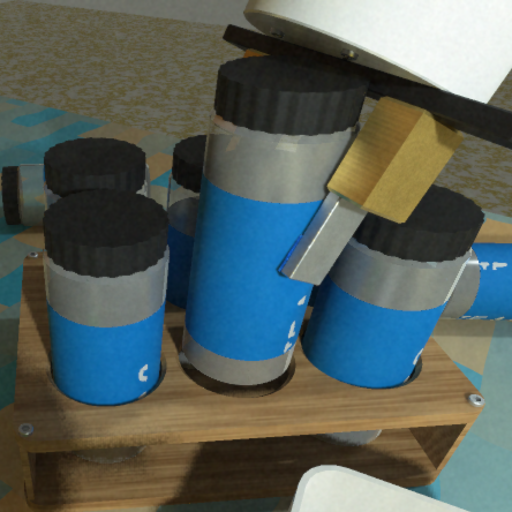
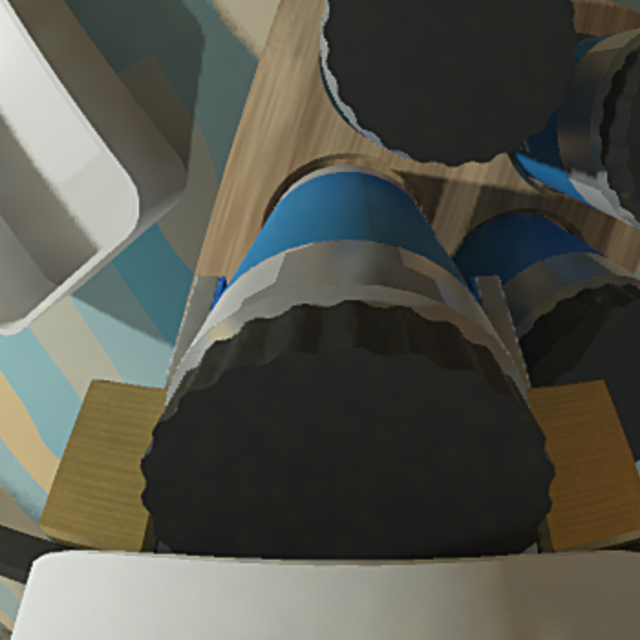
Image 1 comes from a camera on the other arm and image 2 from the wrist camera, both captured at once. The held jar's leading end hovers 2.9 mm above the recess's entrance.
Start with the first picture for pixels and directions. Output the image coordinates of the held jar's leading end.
(234, 350)
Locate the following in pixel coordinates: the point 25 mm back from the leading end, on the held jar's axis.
(243, 307)
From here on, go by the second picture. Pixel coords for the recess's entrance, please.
(348, 240)
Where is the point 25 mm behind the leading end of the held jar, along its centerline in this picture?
(347, 267)
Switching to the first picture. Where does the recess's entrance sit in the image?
(234, 355)
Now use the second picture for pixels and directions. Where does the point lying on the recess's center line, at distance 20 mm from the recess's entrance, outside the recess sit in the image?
(348, 259)
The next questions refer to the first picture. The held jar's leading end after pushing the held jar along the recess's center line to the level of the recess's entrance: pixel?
(233, 355)
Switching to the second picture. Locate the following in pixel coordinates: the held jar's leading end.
(347, 241)
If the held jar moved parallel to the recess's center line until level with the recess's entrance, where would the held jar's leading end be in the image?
(347, 239)
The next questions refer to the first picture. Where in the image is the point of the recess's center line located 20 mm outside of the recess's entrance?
(241, 321)
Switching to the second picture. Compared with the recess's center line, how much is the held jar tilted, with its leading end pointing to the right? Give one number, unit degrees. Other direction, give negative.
0.0
